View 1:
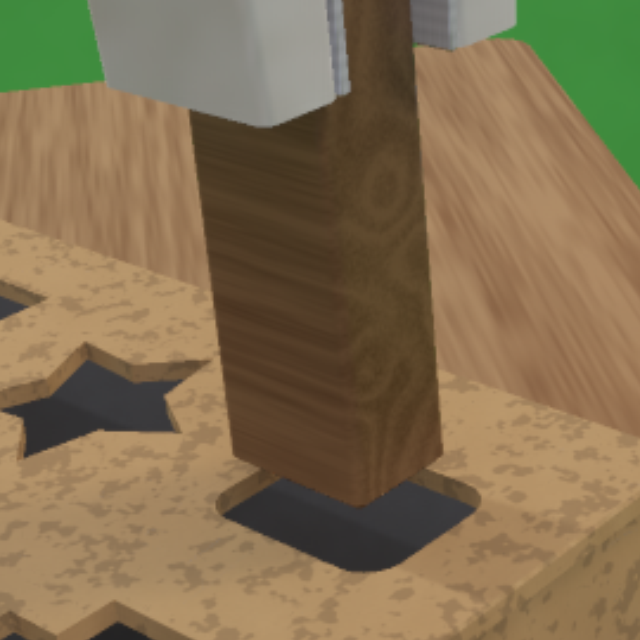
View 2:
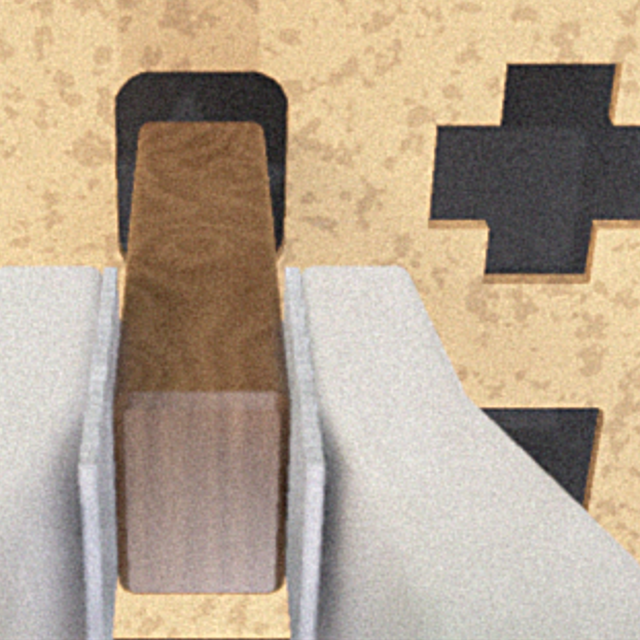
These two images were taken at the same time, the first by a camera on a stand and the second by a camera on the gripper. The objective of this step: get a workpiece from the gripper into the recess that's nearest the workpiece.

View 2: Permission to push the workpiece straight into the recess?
Yes. It's lined up and straight, so slide it straight in.
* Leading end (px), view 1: (338, 460)
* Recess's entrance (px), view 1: (347, 501)
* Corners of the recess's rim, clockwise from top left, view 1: (197, 506), (326, 430), (498, 496), (372, 582)
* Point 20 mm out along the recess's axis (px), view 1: (332, 344)
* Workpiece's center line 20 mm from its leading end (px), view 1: (322, 300)
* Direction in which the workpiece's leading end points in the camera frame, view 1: [0.04, 0.90, 0.44]
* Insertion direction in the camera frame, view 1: [0.04, 0.90, 0.43]
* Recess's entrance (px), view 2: (201, 177)
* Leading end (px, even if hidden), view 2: (201, 200)
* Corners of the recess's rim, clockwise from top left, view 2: (112, 70), (290, 70), (283, 276), (118, 276)
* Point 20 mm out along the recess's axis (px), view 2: (201, 246)
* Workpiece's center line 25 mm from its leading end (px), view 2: (201, 294)
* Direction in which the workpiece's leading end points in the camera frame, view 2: [0.00, -0.52, 0.85]
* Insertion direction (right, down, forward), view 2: [0.00, -0.52, 0.85]
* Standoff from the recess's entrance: 5.1 mm
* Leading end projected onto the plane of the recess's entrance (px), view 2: (201, 184)
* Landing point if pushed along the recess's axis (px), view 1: (342, 498)
